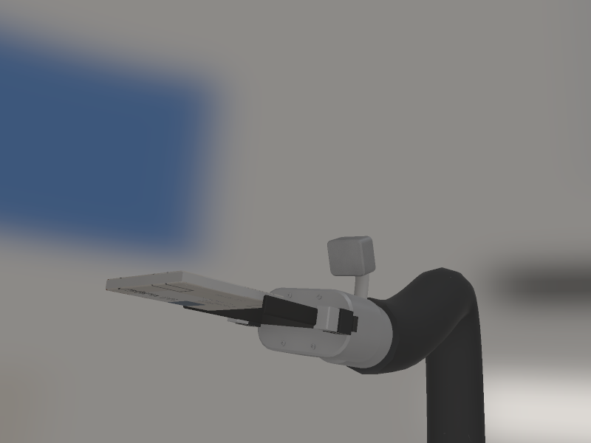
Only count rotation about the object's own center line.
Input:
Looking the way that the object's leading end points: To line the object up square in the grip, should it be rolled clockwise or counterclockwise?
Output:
Counterclockwise
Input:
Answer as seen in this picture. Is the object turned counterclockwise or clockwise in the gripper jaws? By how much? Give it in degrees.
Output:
Counterclockwise, 5°
